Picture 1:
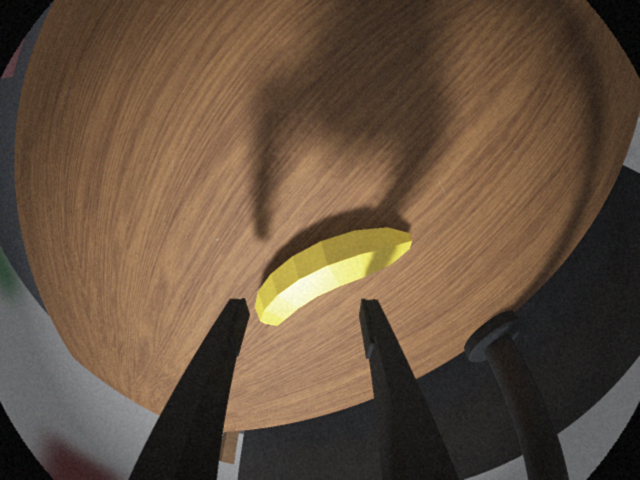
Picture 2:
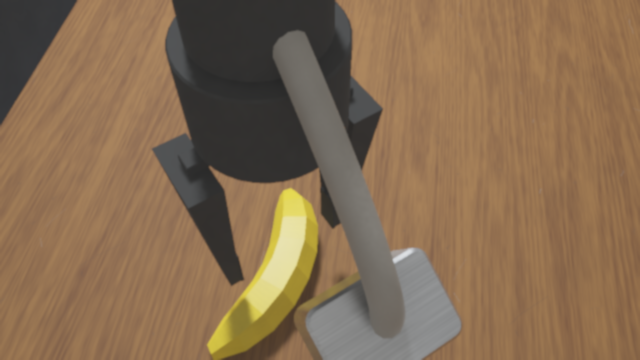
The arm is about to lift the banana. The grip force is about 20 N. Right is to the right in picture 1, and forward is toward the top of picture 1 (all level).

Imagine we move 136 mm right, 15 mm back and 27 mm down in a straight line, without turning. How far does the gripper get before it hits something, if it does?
All the way
